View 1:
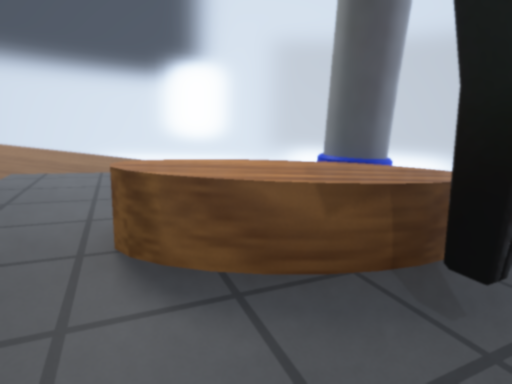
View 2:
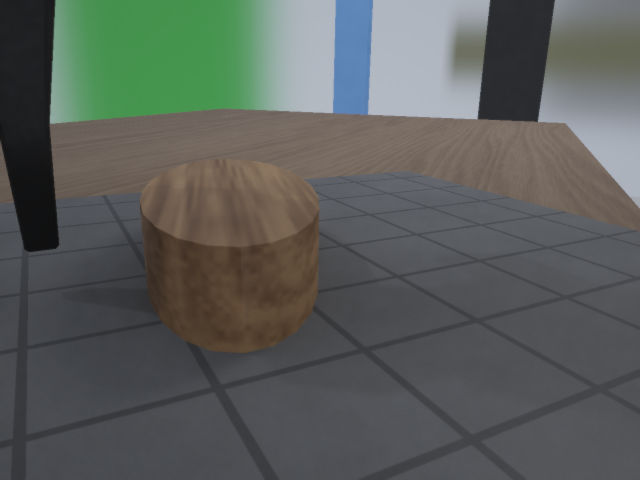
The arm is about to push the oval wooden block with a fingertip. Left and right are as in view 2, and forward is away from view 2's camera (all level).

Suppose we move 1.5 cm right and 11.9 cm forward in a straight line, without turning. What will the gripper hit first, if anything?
Nothing
